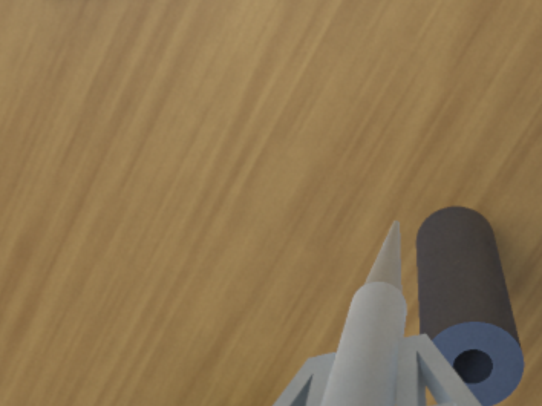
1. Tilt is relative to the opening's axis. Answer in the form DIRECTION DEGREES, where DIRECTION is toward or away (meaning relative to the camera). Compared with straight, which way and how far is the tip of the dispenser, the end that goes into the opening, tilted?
away 9
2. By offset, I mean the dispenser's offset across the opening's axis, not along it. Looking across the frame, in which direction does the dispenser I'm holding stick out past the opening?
To the left.
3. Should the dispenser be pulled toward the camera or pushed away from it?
pushed
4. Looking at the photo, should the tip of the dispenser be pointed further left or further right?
It should be pointed further left.
